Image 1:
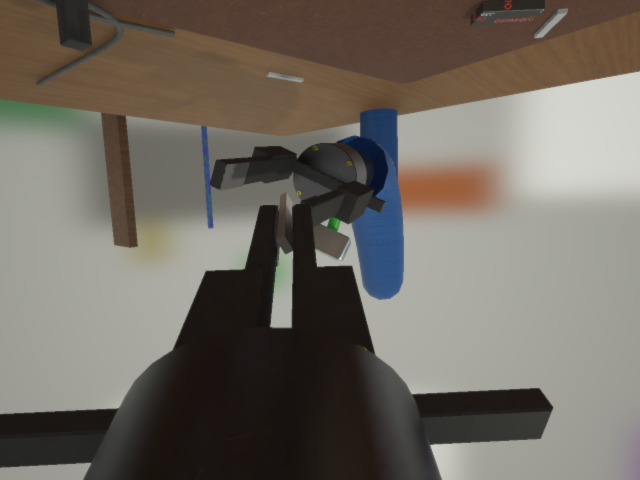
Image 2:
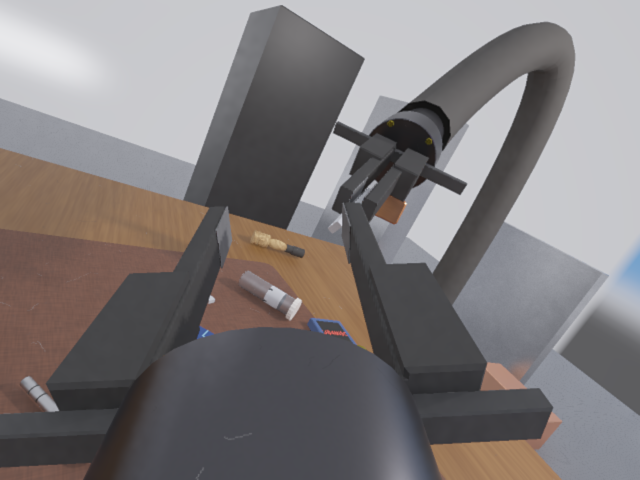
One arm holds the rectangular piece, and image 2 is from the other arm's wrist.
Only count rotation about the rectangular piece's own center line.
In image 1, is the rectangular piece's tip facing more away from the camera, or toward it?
away

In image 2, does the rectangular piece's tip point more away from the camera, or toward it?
toward

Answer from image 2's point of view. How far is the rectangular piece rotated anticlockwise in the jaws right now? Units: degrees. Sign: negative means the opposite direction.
-26

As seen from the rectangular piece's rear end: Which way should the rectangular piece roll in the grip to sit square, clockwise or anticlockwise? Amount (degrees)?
clockwise, 26 degrees

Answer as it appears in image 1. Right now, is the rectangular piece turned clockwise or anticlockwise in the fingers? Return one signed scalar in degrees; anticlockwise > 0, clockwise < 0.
+26
